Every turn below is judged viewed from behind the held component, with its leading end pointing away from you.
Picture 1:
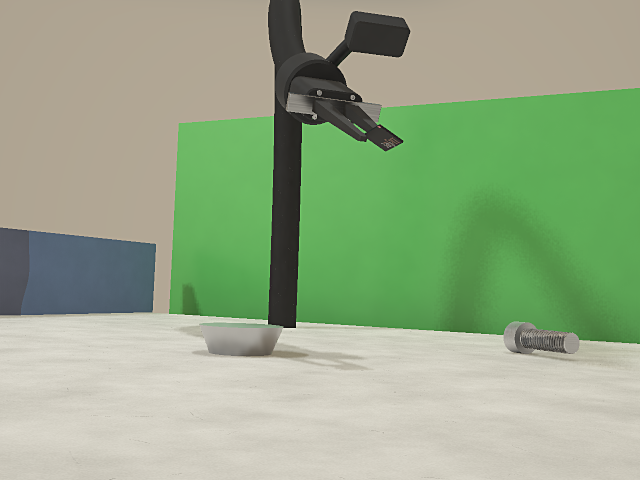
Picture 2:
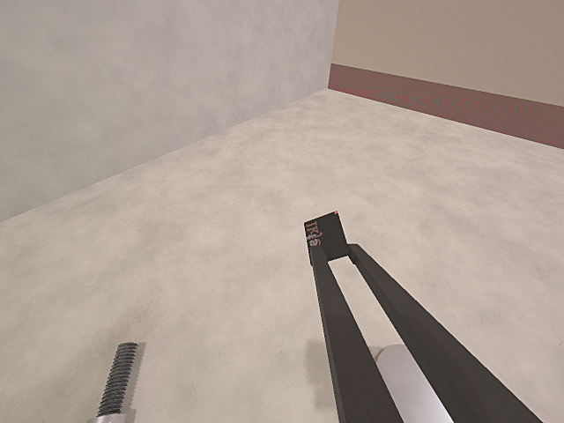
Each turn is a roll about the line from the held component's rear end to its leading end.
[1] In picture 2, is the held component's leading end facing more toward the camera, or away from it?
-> away

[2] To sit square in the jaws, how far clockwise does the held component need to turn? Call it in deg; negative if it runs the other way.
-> 29

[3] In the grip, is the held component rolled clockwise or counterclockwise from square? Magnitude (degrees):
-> counterclockwise, 29°

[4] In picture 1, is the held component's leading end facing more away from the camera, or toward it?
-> toward
